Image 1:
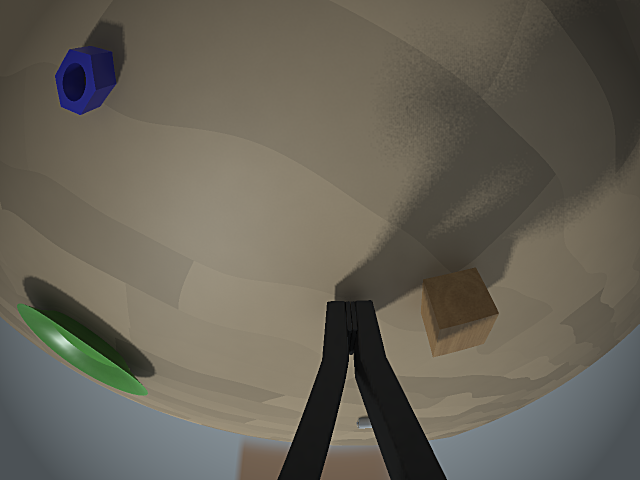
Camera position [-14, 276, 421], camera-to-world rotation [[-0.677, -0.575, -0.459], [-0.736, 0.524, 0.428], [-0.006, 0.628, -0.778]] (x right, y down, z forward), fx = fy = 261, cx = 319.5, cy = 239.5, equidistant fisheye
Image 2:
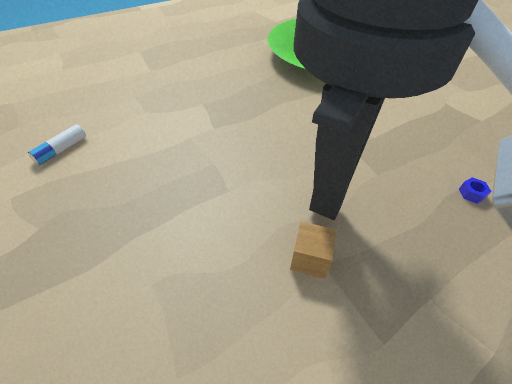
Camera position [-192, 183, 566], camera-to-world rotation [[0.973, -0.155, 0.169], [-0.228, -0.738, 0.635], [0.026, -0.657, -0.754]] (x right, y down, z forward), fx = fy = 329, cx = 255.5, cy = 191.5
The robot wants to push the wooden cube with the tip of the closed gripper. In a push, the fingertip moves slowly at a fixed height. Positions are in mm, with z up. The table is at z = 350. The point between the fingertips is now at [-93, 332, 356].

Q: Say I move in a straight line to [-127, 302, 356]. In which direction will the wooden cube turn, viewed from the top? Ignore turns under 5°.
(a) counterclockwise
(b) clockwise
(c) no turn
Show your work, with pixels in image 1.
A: The push goes from [348, 316] to [438, 317].
In image 1, it goes mostly right.
The center of mass is at [455, 313]. Projected to the push's height, it's at [451, 301].
The push's line passes below the center of mass.
Pushing right, below the center of mass, turns it counterclockwise.
Answer: a

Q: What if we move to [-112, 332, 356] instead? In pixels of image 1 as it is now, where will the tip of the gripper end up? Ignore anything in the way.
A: [372, 331]

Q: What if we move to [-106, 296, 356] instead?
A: [432, 293]
